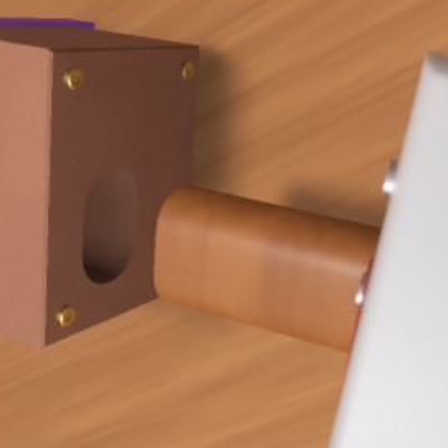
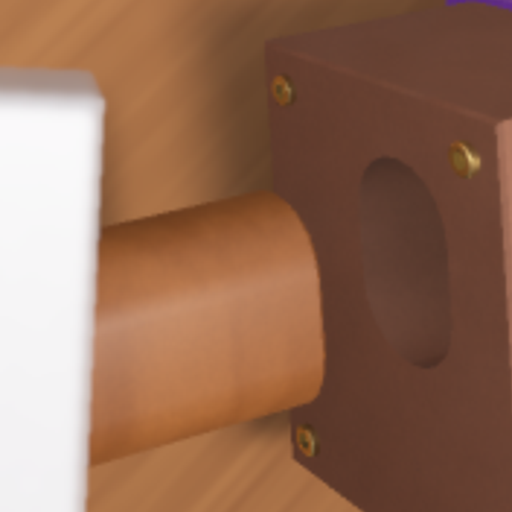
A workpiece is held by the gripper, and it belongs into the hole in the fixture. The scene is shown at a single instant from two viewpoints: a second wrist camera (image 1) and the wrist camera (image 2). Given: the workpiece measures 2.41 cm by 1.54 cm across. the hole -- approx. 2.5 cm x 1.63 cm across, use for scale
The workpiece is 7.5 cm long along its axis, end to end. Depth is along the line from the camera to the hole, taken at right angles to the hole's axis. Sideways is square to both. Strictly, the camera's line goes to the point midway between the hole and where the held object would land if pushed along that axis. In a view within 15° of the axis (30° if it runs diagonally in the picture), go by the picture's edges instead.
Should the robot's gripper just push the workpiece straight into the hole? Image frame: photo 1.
Yes. It's lined up and straight, so push it straight in.

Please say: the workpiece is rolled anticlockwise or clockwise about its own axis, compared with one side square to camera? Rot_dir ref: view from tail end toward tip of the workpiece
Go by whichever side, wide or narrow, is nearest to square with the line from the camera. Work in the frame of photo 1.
anticlockwise
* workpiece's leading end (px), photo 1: (176, 243)
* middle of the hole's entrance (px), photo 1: (110, 226)
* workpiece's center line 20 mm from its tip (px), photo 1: (262, 264)
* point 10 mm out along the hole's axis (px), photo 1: (149, 236)
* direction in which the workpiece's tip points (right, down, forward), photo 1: [-0.91, -0.18, 0.36]
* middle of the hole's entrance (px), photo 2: (403, 261)
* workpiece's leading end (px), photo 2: (286, 294)
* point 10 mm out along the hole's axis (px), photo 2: (334, 279)
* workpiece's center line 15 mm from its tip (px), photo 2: (174, 323)
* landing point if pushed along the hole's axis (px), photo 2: (405, 262)
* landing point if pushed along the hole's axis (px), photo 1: (109, 226)

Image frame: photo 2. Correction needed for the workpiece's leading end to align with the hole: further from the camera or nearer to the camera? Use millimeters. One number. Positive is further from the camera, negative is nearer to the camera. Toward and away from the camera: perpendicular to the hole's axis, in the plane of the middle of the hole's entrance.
+0.2
